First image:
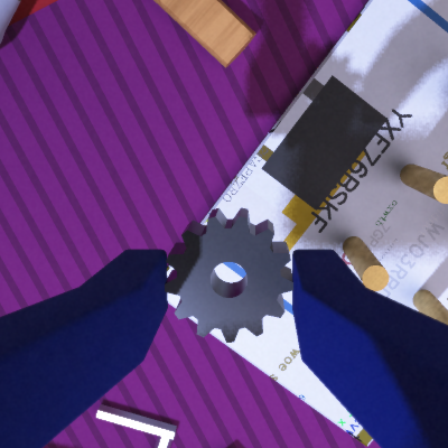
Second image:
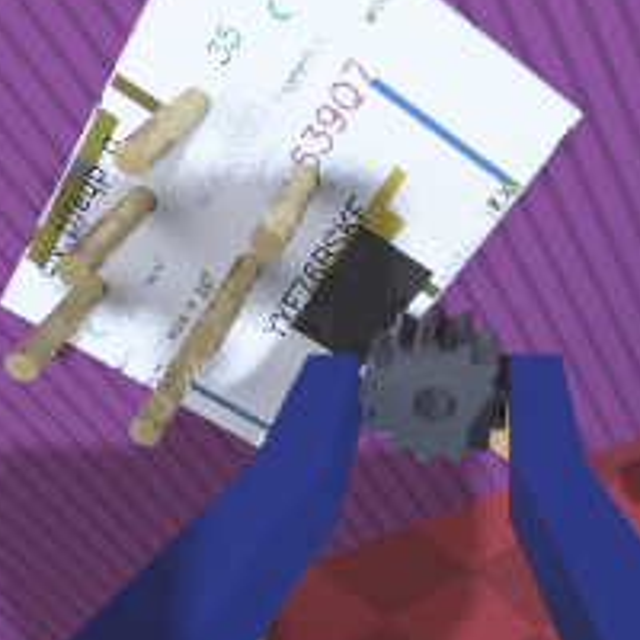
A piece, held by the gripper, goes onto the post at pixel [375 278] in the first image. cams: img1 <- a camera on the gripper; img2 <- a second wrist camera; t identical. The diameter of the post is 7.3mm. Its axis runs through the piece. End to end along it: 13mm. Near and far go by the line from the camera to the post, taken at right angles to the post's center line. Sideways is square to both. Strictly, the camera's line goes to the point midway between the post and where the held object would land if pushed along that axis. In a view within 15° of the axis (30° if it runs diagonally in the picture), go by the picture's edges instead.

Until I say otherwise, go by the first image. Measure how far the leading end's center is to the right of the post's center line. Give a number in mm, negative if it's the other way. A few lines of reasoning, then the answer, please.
Leading end at (231, 266), post at (375, 278)
Gap along the axis ≈ 31.8 mm
Pushed straight on, it lands at (235, 239)
Its miss has a component of 140.4 px left
Scale that way ≈ 3.71 px/mm
Offset = 140.4 / 3.71 = 37.8 mm
Final answer: -37.8
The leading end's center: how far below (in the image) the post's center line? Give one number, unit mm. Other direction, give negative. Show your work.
Leading end at (231, 266), post at (375, 278)
Gap along the axis ≈ 31.8 mm
Pushed straight on, it lands at (235, 239)
Its miss has a component of 39.2 px toward the top of the picture
Scale that way ≈ 3.63 px/mm
Offset = 39.2 / 3.63 = 10.8 mm
Final answer: -10.8
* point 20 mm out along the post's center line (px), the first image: (389, 298)
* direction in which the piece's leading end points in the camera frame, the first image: [0.00, -0.17, 0.99]
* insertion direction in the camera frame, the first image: [0.00, -0.17, 0.99]
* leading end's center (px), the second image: (439, 367)
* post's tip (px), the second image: (266, 245)
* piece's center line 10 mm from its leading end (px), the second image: (435, 396)
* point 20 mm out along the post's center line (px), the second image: (242, 287)
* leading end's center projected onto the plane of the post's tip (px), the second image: (449, 292)
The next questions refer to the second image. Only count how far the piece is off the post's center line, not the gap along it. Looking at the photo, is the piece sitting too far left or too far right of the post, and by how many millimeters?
Too far right, 39.1 mm
